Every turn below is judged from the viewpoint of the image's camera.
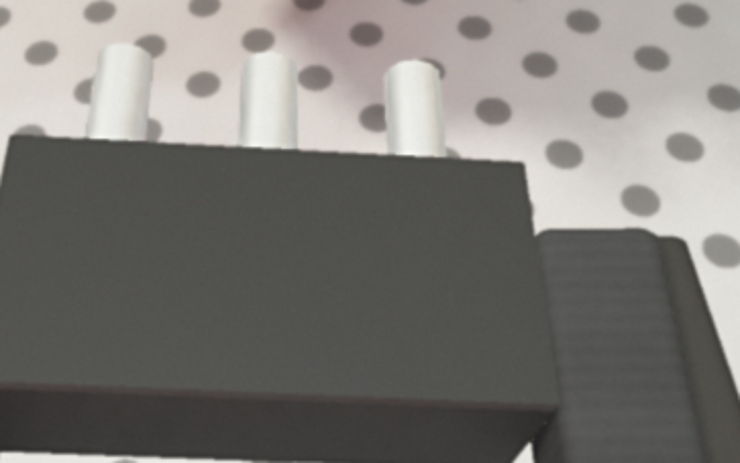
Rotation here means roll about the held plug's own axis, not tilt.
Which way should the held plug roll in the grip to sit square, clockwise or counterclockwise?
Counterclockwise
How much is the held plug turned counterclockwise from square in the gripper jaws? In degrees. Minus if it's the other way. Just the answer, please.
-6.5
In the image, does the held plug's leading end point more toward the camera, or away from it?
Away
